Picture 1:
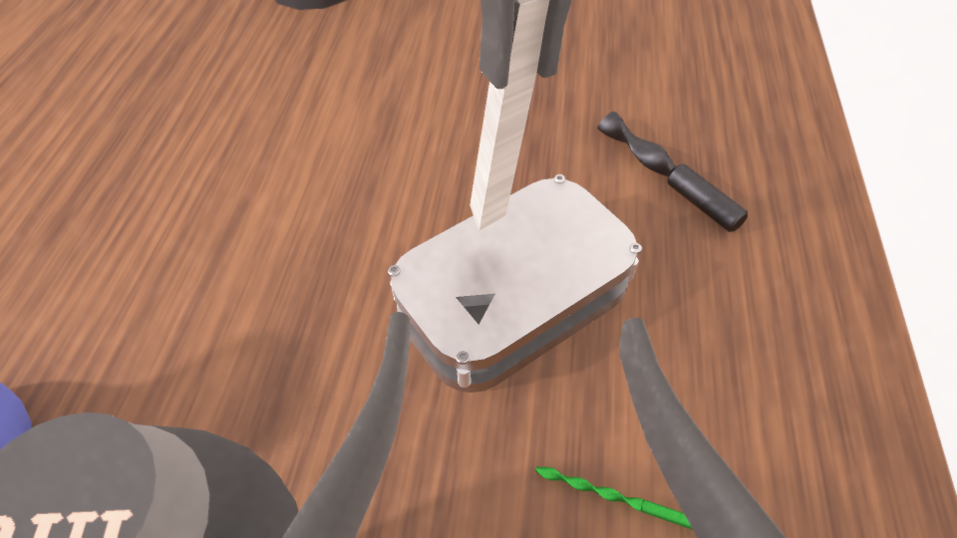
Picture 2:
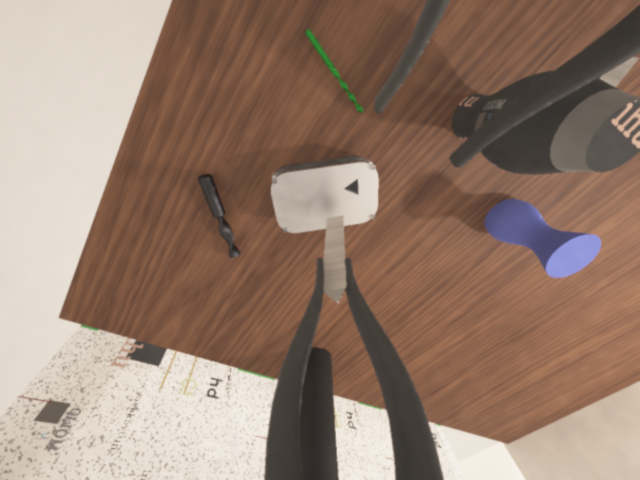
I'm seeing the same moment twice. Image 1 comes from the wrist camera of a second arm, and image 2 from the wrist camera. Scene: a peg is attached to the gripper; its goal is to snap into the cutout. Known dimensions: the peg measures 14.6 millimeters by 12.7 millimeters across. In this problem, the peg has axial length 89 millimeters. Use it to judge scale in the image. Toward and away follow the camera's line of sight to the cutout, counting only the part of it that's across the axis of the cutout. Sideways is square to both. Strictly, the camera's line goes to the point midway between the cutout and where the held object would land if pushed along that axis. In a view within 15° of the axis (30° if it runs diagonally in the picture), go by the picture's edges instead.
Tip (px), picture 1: (484, 217)
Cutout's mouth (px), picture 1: (476, 304)
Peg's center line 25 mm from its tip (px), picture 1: (494, 167)
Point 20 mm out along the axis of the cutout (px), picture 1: (475, 274)
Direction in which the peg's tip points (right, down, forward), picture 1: [-0.13, 0.67, 0.73]
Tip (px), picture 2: (336, 220)
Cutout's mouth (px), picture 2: (353, 187)
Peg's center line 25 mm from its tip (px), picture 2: (335, 235)
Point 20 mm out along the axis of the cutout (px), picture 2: (359, 195)
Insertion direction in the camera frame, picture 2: [-0.12, -0.52, 0.85]
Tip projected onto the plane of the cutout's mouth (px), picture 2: (333, 213)
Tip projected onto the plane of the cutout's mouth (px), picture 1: (485, 243)
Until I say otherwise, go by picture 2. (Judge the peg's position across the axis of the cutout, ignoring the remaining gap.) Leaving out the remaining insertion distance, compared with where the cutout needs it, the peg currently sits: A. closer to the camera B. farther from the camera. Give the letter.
B
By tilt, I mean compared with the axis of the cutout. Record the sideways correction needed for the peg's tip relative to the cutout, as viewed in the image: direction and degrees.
Left, 9°
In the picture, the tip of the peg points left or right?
right
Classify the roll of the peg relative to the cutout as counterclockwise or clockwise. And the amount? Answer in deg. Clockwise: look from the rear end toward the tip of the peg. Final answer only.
22 degrees clockwise
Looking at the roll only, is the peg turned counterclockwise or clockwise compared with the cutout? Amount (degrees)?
22 degrees clockwise
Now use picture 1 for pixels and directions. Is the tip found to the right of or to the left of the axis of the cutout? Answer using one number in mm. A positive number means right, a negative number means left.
4
